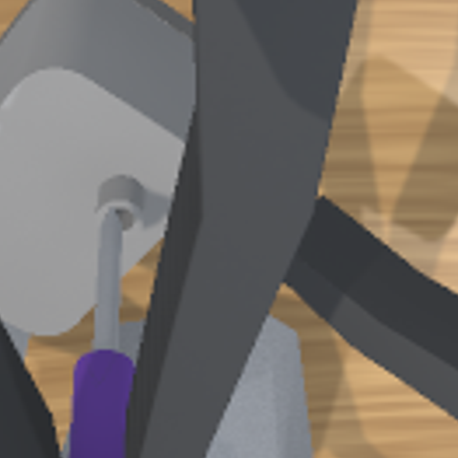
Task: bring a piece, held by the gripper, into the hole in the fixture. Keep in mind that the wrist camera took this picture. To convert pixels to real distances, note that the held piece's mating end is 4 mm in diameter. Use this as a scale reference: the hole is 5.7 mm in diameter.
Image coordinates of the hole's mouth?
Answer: [119, 219]

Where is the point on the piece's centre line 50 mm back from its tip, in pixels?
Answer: [103, 410]

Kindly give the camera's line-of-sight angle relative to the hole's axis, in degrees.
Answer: 34 deg

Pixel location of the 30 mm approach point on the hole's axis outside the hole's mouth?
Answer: [112, 318]

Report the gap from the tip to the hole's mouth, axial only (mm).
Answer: 6.3 mm

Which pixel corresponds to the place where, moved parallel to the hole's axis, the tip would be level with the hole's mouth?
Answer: [113, 189]

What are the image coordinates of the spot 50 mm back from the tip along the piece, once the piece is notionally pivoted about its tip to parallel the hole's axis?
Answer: [97, 397]

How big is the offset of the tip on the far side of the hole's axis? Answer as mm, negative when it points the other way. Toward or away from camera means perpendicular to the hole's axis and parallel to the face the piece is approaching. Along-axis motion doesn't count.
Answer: -6.9

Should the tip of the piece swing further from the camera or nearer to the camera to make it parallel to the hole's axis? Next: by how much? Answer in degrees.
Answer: Further, 3 deg

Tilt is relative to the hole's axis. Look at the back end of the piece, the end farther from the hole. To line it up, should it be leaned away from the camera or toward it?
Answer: Toward it

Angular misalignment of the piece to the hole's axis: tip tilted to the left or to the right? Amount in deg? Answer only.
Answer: Left, 1 deg

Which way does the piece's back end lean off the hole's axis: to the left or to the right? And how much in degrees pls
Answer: Right, 1 deg

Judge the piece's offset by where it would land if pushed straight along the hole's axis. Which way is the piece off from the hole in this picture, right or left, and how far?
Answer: Left, 1.6 mm
